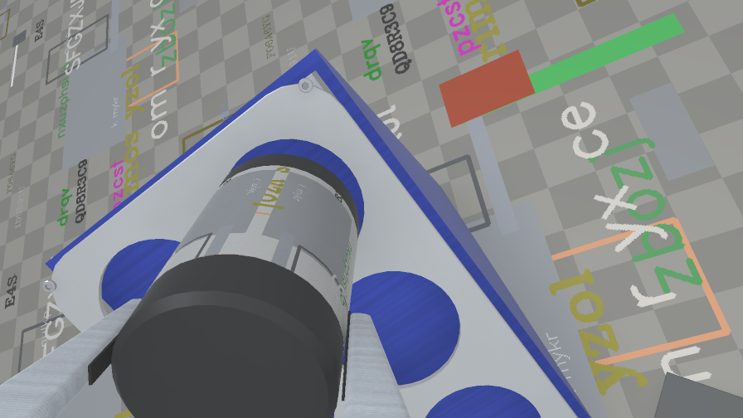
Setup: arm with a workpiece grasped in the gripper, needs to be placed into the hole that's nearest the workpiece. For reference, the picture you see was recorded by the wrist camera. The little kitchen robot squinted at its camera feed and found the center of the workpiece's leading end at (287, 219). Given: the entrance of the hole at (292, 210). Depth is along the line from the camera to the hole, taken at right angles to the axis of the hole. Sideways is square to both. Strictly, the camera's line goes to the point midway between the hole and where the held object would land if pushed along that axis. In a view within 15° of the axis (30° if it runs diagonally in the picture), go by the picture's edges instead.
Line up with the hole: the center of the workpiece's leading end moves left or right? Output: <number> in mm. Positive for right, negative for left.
+0.3
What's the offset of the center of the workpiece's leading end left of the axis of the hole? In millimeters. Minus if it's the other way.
+0.3
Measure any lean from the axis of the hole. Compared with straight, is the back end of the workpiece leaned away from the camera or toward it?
Away from the camera
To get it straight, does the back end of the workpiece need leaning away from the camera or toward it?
Toward the camera
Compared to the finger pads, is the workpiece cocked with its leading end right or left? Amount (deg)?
2 deg right
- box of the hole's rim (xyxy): [221, 139, 364, 275]
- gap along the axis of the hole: 10.0 mm
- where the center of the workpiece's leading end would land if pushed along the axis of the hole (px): (291, 210)
